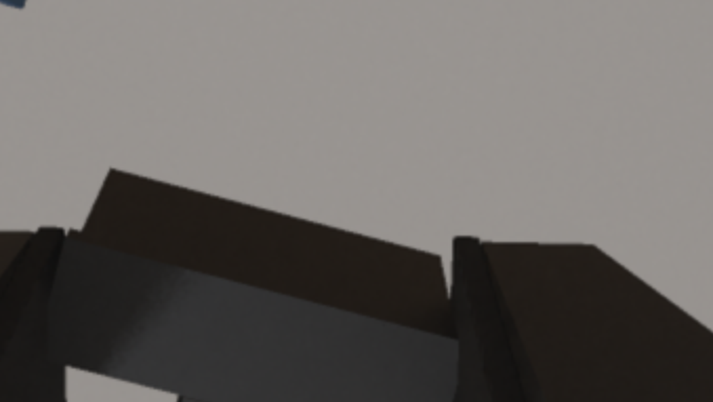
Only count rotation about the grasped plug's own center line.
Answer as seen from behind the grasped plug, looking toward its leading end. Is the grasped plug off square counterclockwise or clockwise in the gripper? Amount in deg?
clockwise, 14°
